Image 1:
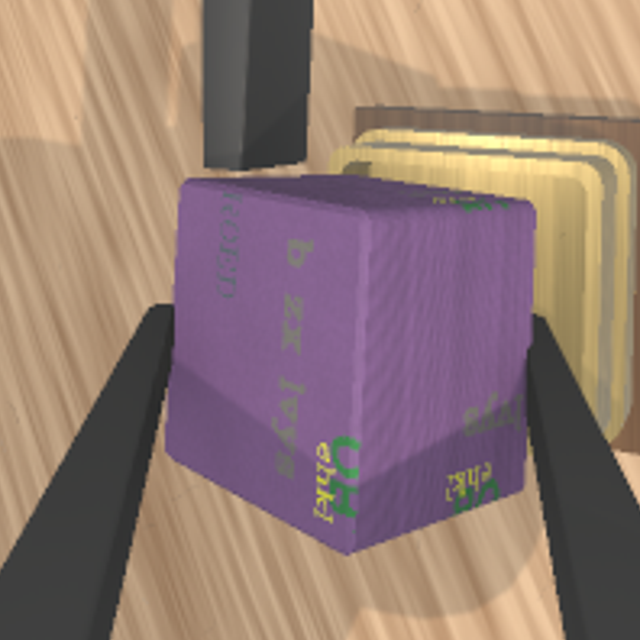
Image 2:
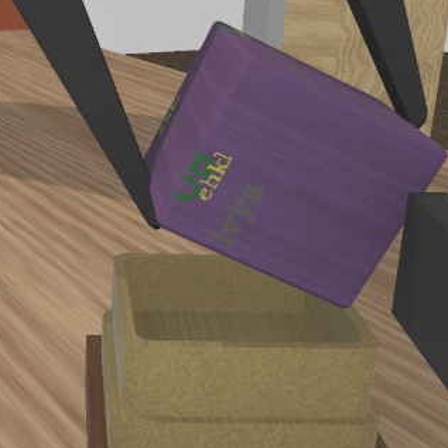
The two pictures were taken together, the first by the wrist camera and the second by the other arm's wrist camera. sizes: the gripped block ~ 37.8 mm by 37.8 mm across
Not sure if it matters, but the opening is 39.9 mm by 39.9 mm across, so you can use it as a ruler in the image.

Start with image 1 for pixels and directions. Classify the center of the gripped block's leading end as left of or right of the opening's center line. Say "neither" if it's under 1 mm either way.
neither

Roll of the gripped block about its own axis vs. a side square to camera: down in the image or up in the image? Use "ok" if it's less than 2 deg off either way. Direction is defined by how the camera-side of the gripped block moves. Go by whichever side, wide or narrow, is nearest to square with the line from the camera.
Down

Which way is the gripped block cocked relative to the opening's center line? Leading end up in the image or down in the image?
Down

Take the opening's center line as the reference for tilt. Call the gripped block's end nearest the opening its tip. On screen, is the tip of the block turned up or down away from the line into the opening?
down

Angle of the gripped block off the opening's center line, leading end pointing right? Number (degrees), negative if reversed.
24
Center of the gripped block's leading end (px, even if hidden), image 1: (427, 317)
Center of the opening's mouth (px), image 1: (454, 296)
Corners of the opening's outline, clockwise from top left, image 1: (340, 159), (587, 177), (580, 449), (333, 404)
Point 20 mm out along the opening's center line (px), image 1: (409, 326)
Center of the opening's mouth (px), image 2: (232, 295)
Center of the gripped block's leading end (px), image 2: (236, 230)
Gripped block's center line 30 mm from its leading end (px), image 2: (319, 87)
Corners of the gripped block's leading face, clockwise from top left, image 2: (144, 162), (298, 233), (345, 310), (159, 226)
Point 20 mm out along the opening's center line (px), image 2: (241, 196)
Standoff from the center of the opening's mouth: 13.2 mm
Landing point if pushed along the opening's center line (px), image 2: (231, 294)
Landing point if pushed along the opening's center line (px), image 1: (455, 299)
